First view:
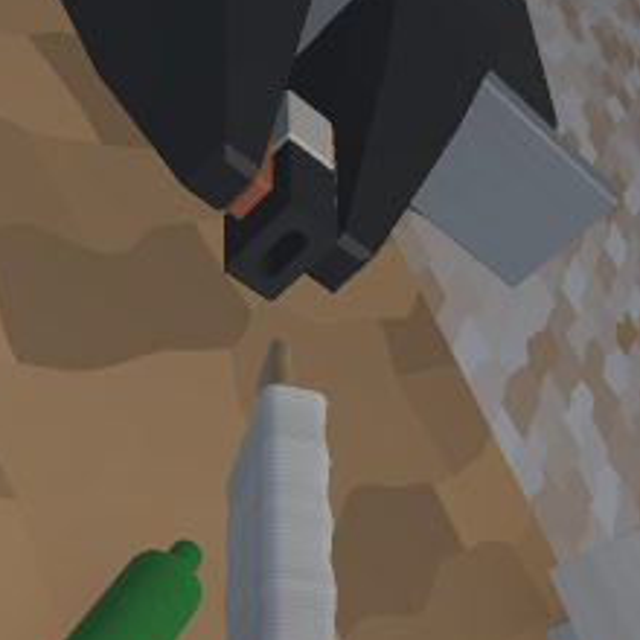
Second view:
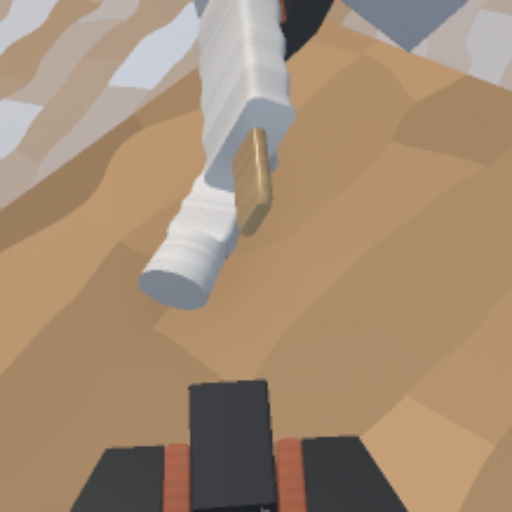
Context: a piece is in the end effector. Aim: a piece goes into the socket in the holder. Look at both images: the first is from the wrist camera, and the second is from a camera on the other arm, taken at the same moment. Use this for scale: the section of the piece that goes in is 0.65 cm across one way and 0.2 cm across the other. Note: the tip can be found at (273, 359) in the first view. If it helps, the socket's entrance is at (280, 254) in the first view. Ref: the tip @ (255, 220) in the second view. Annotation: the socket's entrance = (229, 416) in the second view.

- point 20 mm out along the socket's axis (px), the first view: (283, 381)
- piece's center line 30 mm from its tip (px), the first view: (277, 619)
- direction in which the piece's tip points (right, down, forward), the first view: [-0.08, -0.75, 0.66]
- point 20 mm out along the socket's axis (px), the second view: (219, 257)
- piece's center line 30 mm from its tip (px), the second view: (239, 46)
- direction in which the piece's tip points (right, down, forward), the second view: [0.13, 0.76, -0.64]
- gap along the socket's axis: 22.3 mm
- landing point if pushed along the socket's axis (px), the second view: (271, 395)
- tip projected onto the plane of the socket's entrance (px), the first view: (271, 216)

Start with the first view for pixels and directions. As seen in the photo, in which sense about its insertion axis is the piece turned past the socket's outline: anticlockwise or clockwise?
anticlockwise

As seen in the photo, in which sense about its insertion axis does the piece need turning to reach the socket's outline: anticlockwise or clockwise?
clockwise

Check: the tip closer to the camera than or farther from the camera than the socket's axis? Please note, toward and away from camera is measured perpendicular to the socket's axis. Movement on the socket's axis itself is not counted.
closer

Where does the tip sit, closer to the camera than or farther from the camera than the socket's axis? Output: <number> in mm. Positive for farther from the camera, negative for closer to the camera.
-4.9

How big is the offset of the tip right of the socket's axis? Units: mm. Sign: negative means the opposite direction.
-0.9

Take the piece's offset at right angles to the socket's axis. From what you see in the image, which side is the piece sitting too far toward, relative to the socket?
The left
